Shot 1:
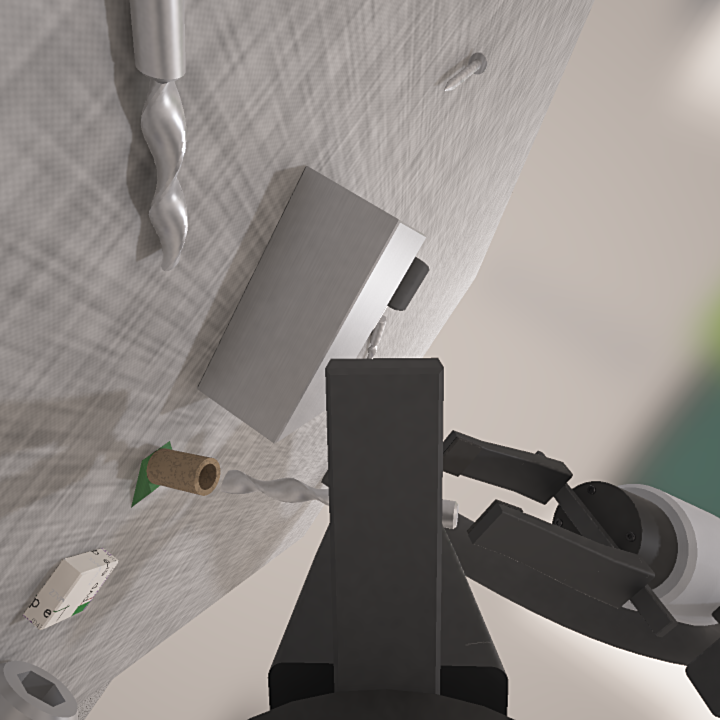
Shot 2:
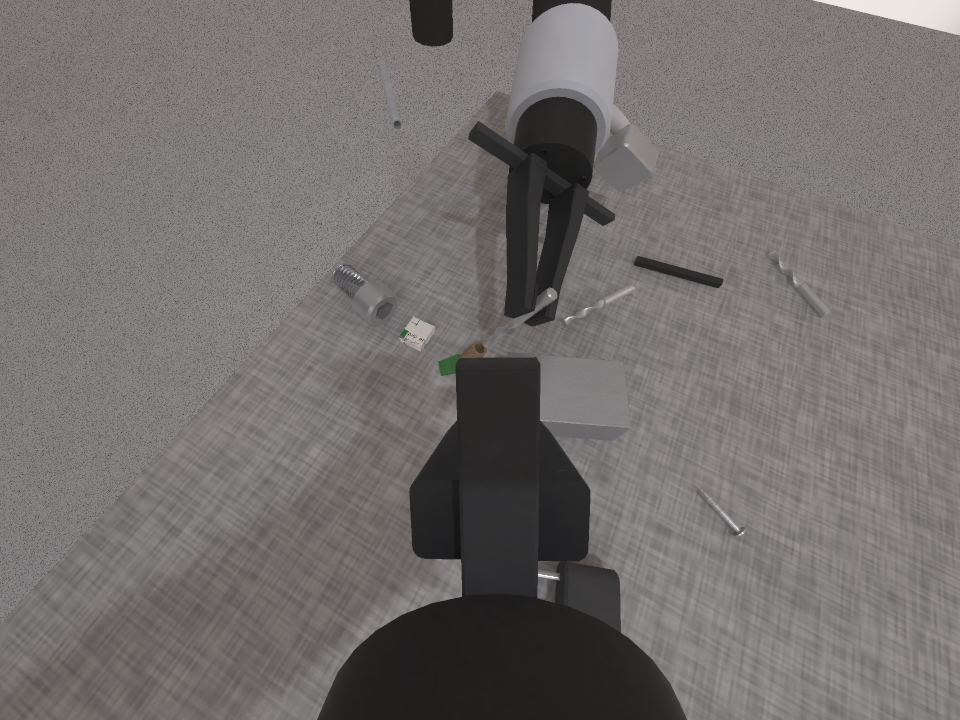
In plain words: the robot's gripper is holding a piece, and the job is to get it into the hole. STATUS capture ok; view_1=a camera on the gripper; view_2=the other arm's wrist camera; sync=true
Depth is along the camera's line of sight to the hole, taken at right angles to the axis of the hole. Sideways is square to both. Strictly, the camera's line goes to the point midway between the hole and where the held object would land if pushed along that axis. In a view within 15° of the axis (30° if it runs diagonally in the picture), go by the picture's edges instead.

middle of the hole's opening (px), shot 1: [207, 476]
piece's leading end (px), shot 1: [225, 480]
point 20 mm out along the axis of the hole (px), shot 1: [257, 487]
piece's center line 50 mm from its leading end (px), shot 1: [375, 503]
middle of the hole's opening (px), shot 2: [479, 348]
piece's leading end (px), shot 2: [484, 343]
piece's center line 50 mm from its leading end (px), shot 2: [527, 312]
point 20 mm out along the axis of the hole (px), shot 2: [494, 333]
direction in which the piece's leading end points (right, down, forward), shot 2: [-0.51, 0.35, 0.78]
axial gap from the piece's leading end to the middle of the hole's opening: 7.1 mm
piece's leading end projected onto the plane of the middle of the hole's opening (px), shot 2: [479, 348]
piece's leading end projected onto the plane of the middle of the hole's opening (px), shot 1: [208, 476]

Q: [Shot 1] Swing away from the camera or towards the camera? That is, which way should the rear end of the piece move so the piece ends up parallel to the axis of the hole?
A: towards

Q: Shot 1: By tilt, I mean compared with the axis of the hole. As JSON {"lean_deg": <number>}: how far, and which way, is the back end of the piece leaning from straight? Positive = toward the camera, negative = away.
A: {"lean_deg": -8}
